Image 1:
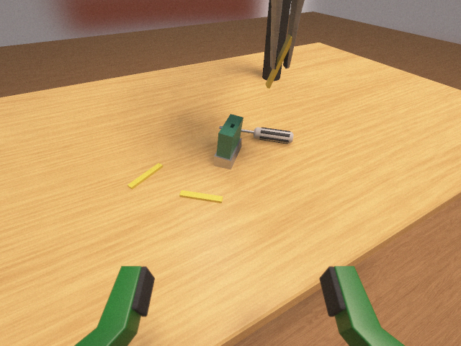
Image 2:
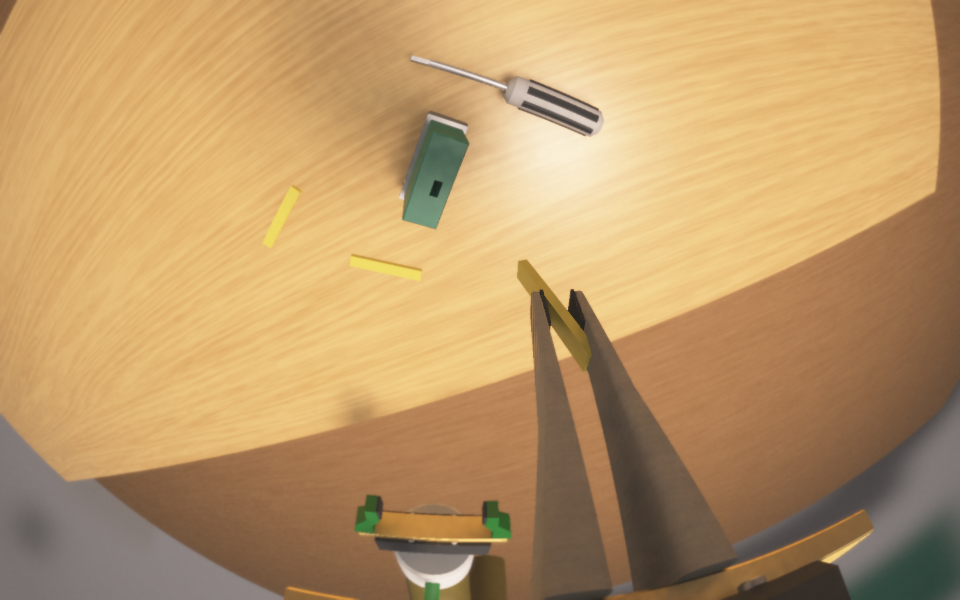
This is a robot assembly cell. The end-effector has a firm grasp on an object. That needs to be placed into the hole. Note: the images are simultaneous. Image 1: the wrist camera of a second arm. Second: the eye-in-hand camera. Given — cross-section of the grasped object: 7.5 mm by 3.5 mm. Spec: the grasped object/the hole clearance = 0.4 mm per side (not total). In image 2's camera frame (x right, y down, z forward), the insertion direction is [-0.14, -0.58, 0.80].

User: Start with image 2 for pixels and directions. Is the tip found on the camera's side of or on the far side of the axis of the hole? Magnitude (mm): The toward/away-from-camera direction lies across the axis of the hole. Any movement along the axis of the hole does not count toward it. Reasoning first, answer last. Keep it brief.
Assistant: Image 2: tip at [521, 267], hole at [436, 188]
Image 1: tip at [267, 86], hole at [232, 125]
Let g be the gap along the axis, d the offset away from image 2's camera, and s the offset to the right in image 2
s ≈ 24.5 mm
In image 2 it looks 31.8 mm out along the axis: 0.34 g + 0.92 d - 0.18 s = 31.8
In image 1 it looks 43.9 mm out along the axis: 0.83 g - 0.5 d + 0.22 s = 43.9
Solving: g = 57.3 mm, d = 18.2 mm
=> far side, 18.2 mm
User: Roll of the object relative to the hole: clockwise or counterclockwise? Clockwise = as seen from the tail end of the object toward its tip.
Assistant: counterclockwise
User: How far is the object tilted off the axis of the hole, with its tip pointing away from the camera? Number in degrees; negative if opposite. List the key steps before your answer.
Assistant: Tip at [521, 267]
30 mm back along its center line: [560, 319]
If it were straight, that would be at [542, 318]
The difference has a component of 7.7 px away from the camera
At about 2.39 px/mm, that's 7.7 / 2.39 = 3.2 mm
Its tail end leans asin(3.2 / 30) = 6° that way, so its tip points towards the camera
=> -6
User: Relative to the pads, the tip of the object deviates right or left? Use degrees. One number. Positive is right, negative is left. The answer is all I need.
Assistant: -19
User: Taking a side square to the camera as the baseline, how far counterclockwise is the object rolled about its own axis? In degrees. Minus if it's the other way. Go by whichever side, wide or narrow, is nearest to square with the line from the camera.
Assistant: -33
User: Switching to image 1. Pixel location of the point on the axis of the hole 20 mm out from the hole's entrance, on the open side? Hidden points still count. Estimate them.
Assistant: [234, 111]
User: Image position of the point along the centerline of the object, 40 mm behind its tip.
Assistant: [286, 46]
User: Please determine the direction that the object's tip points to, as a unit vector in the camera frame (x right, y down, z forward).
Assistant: [-0.31, 0.64, 0.70]
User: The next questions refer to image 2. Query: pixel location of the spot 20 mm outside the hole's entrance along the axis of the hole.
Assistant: [437, 204]
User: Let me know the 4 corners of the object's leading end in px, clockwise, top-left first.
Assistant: [518, 261], [525, 259], [523, 274], [517, 275]
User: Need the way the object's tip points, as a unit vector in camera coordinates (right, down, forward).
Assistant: [-0.34, -0.60, 0.73]
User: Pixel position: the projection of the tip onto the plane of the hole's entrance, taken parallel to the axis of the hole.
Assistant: [494, 208]
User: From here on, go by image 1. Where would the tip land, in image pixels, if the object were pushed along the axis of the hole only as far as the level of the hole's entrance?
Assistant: [256, 132]
